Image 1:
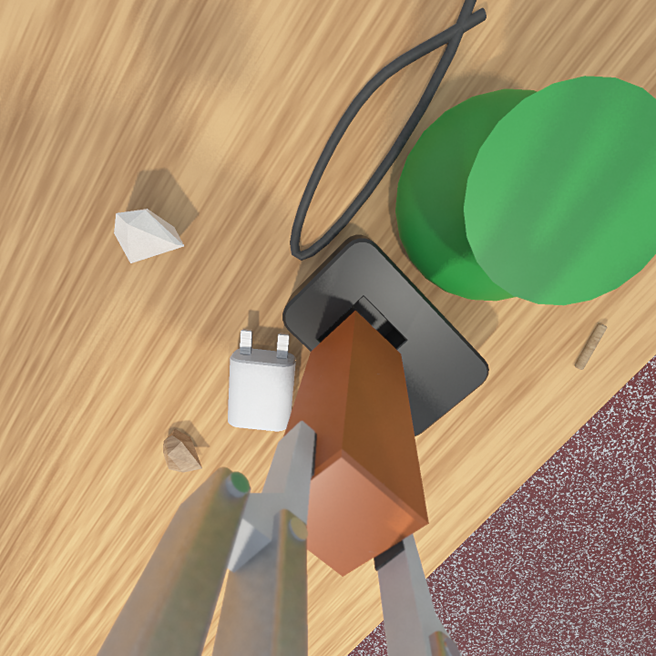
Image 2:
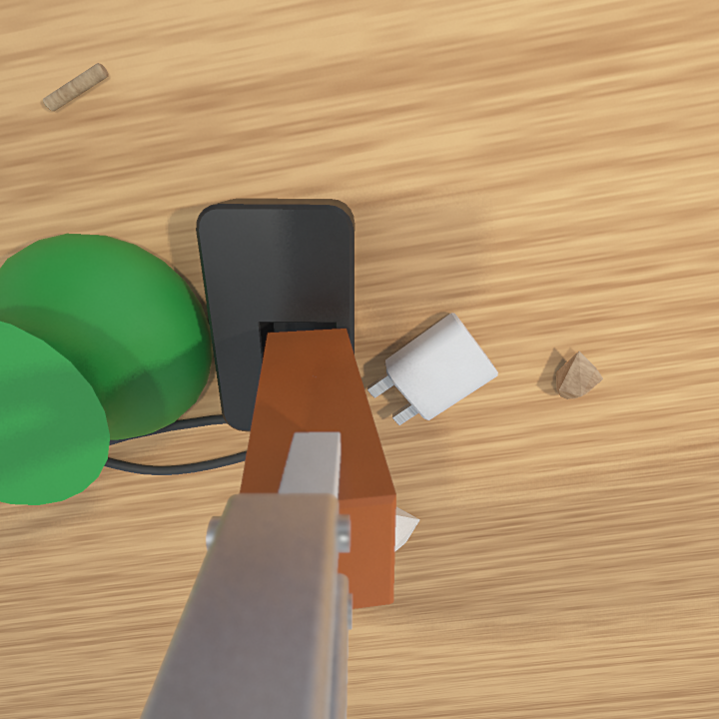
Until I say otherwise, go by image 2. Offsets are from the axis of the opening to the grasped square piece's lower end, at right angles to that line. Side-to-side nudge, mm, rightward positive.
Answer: -5.5 mm
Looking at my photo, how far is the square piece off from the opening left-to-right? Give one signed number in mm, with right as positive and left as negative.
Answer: +5.5 mm
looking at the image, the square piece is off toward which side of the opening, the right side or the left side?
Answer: the right side
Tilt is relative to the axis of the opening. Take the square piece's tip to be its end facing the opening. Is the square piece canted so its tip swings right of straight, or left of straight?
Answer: Left
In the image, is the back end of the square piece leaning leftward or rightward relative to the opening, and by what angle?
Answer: Rightward, 7°
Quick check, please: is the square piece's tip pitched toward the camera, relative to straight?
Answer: No
